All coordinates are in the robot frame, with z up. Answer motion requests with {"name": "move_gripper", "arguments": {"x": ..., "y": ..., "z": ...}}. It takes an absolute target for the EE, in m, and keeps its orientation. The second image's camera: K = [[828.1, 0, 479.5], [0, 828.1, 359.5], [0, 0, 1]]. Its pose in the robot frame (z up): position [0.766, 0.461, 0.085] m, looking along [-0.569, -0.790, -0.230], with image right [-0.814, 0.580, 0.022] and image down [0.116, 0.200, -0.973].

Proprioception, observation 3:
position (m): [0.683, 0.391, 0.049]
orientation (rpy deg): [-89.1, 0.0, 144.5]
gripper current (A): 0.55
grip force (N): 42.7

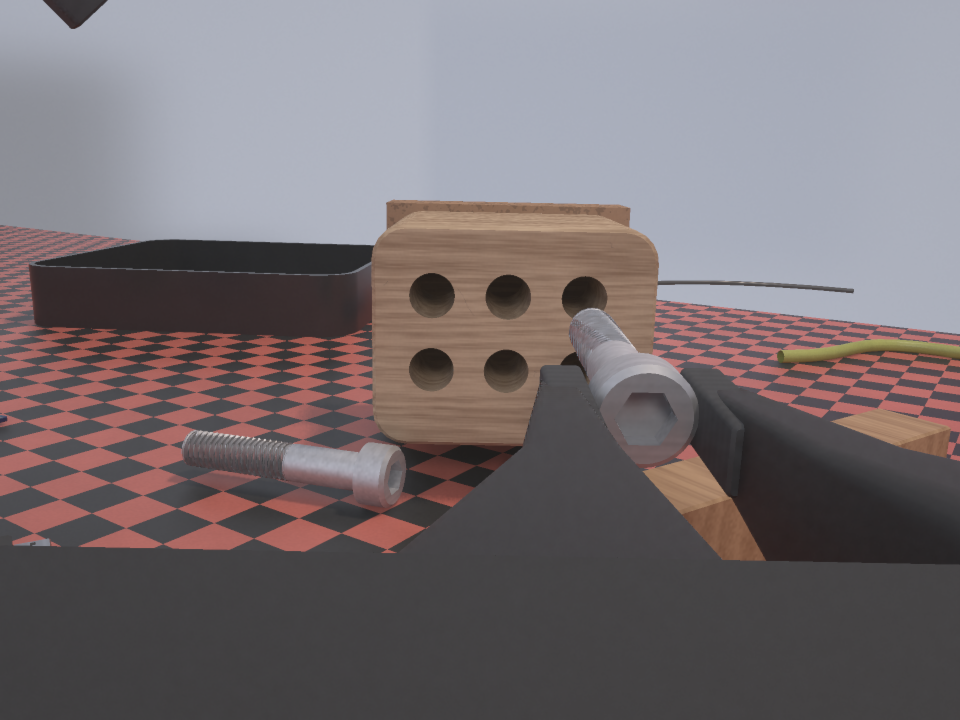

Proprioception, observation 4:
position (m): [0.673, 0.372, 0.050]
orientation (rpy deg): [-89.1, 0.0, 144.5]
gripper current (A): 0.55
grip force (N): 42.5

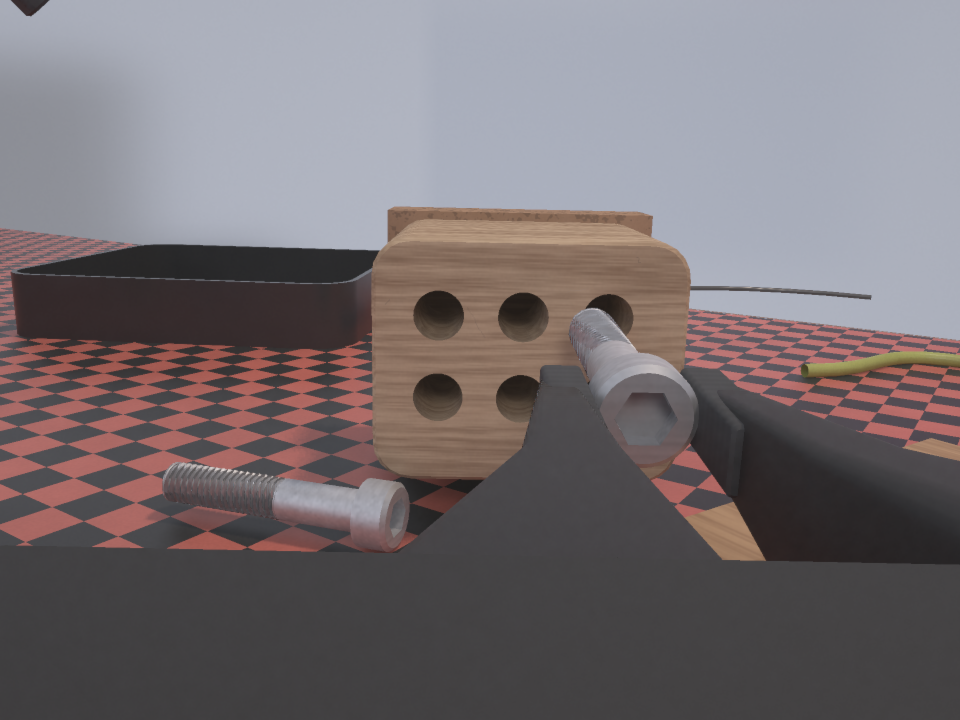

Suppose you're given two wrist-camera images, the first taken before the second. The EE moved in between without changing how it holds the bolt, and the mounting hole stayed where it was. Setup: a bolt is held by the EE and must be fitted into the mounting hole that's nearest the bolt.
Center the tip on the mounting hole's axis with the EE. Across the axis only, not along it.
{"name": "move_gripper", "arguments": {"x": 0.669, "y": 0.375, "z": 0.050}}
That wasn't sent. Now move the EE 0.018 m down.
{"name": "move_gripper", "arguments": {"x": 0.673, "y": 0.372, "z": 0.032}}
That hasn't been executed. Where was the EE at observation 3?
[0.683, 0.391, 0.049]
